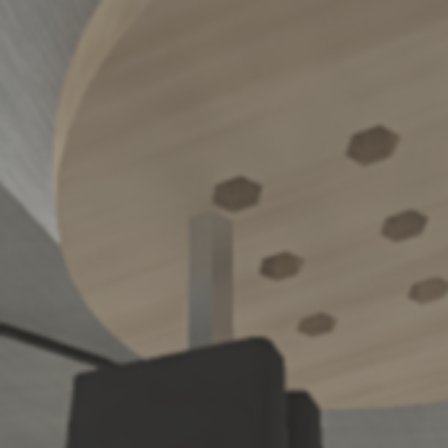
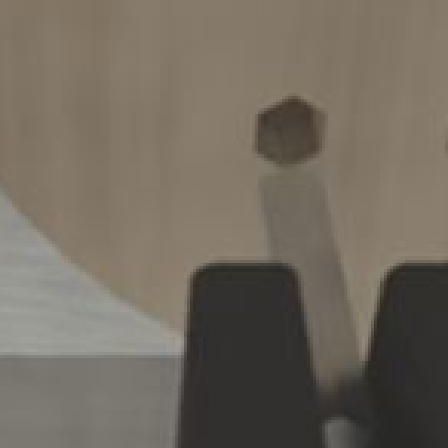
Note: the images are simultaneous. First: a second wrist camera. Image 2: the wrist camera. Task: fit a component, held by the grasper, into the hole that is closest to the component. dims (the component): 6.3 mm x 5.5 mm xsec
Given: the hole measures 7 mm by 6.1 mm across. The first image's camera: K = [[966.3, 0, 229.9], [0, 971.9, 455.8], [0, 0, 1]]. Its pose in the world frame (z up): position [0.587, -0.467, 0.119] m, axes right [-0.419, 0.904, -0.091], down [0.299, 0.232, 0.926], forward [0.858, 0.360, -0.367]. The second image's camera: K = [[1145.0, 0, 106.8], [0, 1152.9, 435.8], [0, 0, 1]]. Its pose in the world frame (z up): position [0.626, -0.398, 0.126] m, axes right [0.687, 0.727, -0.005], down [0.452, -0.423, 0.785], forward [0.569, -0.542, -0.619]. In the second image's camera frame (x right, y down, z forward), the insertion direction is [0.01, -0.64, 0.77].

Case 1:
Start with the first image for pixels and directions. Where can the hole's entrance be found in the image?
(236, 194)
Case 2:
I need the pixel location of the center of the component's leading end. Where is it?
(210, 224)
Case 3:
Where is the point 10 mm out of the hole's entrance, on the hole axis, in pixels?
(245, 258)
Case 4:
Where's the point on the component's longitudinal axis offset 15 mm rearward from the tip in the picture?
(209, 327)
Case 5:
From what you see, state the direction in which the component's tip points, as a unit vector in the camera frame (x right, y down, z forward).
[0.00, -0.92, 0.40]
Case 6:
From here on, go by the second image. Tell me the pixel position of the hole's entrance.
(289, 133)
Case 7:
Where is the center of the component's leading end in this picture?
(287, 192)
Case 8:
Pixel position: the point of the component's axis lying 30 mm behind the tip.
(334, 443)
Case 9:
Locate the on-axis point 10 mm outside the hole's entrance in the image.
(304, 188)
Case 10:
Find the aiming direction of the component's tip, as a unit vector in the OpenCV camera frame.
[0.00, -0.72, 0.69]
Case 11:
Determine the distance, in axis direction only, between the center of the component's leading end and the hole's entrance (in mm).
3 mm
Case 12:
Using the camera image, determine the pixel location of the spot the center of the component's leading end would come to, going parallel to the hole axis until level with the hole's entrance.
(283, 175)
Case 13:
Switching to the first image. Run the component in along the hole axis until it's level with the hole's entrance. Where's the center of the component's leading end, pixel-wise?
(207, 204)
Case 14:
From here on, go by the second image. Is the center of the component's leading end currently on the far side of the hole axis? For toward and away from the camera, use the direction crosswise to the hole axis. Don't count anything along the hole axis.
Yes
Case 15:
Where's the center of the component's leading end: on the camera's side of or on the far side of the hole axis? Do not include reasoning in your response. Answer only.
Far side
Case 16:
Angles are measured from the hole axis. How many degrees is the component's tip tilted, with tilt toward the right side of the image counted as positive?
2°
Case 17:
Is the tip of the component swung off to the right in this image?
Yes.
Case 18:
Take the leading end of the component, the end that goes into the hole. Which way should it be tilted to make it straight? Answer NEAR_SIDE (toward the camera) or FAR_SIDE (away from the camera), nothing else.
FAR_SIDE
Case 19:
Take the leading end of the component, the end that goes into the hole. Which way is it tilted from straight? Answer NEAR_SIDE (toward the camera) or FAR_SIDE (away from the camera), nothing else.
NEAR_SIDE
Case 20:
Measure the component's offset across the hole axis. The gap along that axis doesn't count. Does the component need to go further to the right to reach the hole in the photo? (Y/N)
Y
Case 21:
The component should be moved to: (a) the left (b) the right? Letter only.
b
